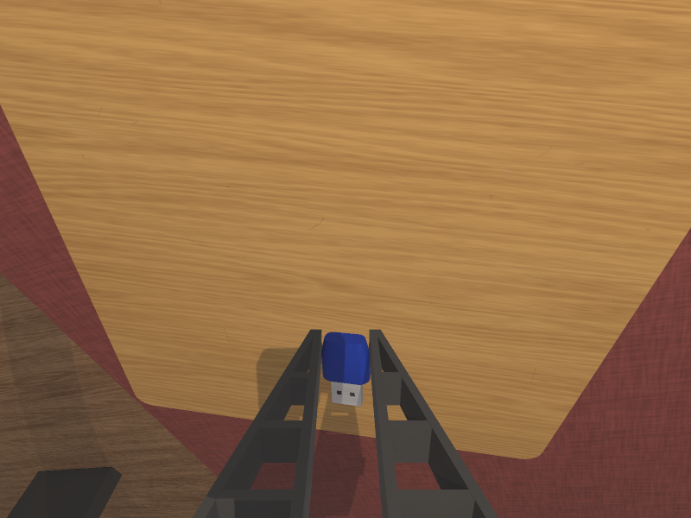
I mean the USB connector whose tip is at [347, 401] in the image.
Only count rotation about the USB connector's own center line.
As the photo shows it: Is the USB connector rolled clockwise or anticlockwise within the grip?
Clockwise
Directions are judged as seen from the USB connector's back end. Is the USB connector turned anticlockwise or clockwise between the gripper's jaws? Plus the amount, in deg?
14° clockwise
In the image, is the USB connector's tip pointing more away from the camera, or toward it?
Away
